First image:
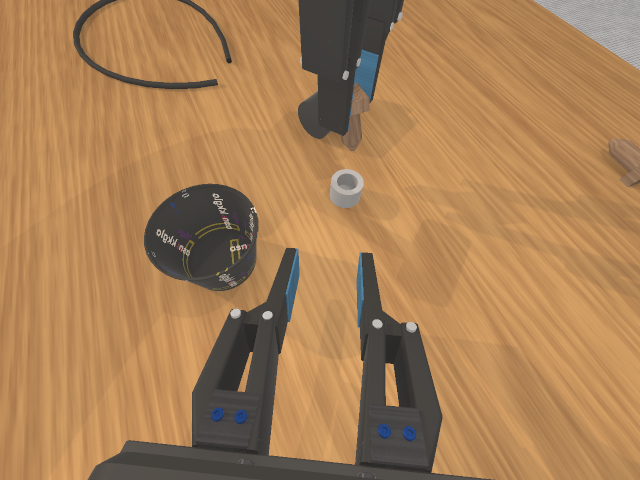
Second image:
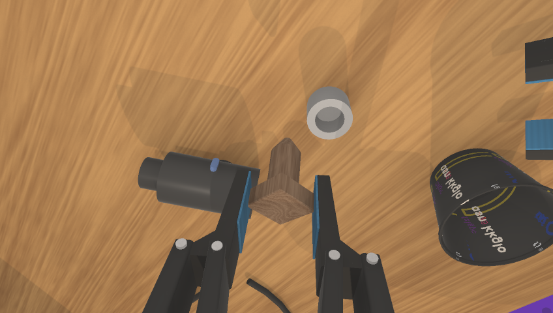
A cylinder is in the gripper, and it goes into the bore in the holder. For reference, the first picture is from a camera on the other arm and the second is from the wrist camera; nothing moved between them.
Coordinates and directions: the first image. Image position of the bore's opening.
[347, 181]
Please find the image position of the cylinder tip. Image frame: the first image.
[353, 149]
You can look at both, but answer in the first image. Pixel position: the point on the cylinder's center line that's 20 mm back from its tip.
[350, 129]
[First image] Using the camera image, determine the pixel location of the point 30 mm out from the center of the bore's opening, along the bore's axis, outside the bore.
[351, 157]
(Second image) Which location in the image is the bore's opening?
[329, 120]
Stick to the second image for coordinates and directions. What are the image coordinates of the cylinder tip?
[287, 140]
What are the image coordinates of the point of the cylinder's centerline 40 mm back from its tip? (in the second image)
[281, 193]
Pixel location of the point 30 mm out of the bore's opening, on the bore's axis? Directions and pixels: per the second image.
[332, 145]
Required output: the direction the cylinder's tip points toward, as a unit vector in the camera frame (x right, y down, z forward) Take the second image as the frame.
[0.10, -0.78, 0.61]
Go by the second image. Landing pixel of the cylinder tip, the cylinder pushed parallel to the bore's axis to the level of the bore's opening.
[288, 131]
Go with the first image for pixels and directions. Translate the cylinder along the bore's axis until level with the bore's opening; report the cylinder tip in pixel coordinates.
[351, 158]
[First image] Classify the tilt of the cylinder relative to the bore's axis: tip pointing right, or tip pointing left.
right
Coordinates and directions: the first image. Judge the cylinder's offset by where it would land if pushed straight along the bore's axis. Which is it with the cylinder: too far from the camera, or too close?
Too far from the camera, 28.1 mm.
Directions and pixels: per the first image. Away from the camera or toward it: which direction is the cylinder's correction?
Toward the camera.
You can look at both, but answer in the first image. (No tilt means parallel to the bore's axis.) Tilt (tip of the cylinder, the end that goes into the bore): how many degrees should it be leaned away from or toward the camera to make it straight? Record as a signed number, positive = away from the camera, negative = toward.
7°
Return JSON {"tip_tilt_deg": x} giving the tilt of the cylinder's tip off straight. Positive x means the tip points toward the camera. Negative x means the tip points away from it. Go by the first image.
{"tip_tilt_deg": 7}
